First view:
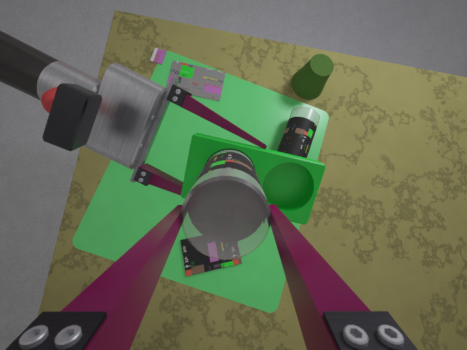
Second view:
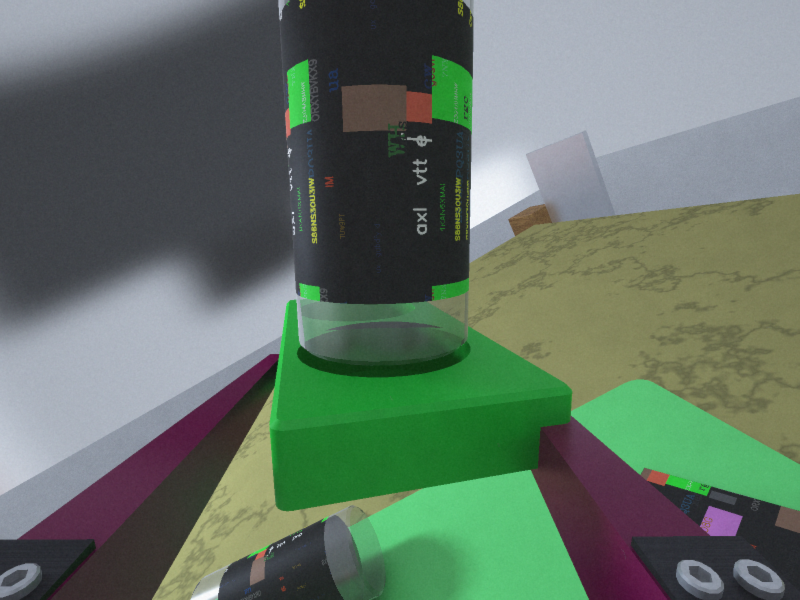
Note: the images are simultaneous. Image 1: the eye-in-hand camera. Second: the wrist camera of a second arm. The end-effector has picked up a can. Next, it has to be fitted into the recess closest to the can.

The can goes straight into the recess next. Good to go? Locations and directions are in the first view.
Yes. It's lined up and straight, so push it straight in.
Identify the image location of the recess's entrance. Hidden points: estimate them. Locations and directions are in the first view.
(229, 174)
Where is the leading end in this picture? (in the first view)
(229, 174)
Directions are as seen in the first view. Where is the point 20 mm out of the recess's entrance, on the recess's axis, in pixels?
(229, 179)
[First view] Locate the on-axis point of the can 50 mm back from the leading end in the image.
(228, 188)
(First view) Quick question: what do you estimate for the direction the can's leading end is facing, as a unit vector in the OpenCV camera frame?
[0.00, -0.24, 0.97]
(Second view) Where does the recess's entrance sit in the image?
(384, 345)
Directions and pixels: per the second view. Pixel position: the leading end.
(384, 339)
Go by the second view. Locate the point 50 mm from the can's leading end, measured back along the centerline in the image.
(381, 189)
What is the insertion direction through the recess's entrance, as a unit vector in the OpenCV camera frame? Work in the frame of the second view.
[0.01, 0.98, 0.18]
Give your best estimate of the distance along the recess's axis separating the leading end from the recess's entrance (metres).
0.0023 m
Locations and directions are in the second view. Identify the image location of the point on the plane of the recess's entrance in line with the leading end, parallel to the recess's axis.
(384, 345)
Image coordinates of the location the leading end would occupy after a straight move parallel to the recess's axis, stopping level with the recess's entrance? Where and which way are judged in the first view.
(229, 174)
